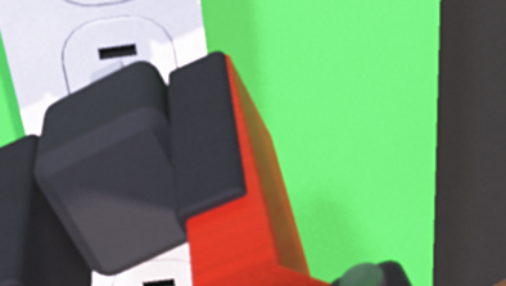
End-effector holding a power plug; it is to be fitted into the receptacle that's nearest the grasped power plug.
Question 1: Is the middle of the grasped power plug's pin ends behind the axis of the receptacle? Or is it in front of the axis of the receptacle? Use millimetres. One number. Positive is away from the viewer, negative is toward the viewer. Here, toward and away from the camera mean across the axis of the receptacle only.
-2.1

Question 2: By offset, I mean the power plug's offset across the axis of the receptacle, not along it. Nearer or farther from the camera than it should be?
nearer

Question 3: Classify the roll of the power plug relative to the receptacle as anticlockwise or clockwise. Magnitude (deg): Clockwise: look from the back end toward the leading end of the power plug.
19° anticlockwise

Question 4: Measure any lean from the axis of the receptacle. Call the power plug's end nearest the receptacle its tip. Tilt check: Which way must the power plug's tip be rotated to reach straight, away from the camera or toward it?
The tip must be rotated 11° toward the camera.
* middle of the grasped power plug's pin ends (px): [123, 97]
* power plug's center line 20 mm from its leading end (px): [124, 138]
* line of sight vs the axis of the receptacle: 30°
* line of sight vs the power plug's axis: 20°
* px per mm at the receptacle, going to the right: 5.1
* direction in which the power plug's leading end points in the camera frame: [-0.02, -0.41, 0.91]
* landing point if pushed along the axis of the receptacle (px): [123, 70]
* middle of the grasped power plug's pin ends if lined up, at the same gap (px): [122, 107]
